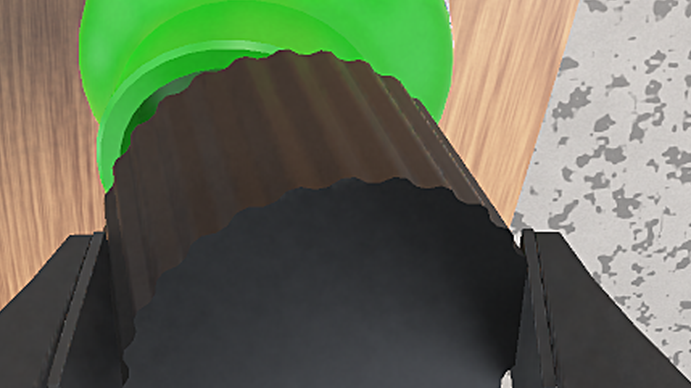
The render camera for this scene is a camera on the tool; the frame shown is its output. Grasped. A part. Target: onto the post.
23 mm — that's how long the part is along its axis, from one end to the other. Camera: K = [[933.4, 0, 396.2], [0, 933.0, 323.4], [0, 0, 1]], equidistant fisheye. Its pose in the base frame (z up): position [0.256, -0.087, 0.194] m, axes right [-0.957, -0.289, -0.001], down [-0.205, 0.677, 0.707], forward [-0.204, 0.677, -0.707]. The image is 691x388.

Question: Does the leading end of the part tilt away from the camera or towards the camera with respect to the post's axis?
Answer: Away
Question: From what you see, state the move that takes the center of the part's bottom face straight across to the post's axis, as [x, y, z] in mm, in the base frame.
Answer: [5.3, 1.6, 0.0]
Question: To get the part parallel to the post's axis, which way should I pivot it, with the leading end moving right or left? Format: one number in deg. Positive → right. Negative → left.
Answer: 17
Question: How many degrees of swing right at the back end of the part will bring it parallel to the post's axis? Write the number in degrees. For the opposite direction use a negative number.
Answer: -17
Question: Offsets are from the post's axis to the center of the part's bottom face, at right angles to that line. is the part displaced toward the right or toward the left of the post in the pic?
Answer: toward the right
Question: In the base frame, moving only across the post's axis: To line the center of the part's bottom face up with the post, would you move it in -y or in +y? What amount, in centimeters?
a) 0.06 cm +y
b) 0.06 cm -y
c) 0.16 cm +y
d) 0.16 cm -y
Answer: c
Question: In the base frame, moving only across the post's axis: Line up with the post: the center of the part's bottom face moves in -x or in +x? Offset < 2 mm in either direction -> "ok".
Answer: +x
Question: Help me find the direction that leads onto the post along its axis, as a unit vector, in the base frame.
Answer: [0.00, 0.00, -1.00]
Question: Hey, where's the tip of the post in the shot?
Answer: [237, 173]
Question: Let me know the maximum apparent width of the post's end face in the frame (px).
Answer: 280
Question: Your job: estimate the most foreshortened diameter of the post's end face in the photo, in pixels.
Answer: 225
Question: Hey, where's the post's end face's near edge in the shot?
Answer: [259, 51]
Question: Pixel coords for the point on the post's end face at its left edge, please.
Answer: [100, 148]
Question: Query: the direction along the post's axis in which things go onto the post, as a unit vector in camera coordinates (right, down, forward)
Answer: [0.00, -0.71, 0.71]
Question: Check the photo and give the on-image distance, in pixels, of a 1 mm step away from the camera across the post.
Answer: 7.0
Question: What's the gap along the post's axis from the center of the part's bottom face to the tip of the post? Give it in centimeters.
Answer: 0.69 cm
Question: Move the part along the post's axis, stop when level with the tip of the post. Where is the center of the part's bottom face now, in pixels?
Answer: [286, 172]
